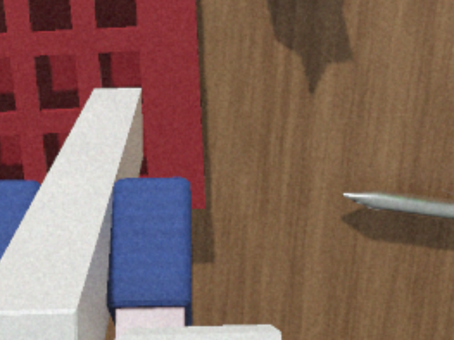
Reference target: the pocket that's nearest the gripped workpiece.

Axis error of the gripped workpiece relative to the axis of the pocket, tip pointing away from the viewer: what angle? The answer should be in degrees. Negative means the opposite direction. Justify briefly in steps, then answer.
If it were straight, the gripped workpiece would be seen about 24° from end-on
It's seen about 18° from end-on
Its rear end leans 24 - 18 = 6° toward the viewer, so its tip points away from the viewer
Final answer: +6
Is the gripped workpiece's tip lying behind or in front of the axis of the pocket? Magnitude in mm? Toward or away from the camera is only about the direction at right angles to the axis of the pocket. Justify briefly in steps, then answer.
Tip at (119, 122), pocket at (121, 80)
Gap along the axis ≈ 32.3 mm
Pushed straight in, it lands at (132, 69)
Its miss has a component of 13.1 px toward the viewer
Scale that way ≈ 3.83 px/mm
Offset = 13.1 / 3.83 = 3.4 mm
Final answer: in front, 3.4 mm
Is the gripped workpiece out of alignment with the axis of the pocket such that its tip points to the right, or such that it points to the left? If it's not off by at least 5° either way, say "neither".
neither
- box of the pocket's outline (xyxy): [98, 50, 143, 109]
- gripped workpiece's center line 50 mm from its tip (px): (78, 237)
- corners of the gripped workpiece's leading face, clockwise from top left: (94, 88), (141, 87), (143, 155), (96, 156)
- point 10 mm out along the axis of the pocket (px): (116, 94)
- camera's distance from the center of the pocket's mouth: 17.8 cm
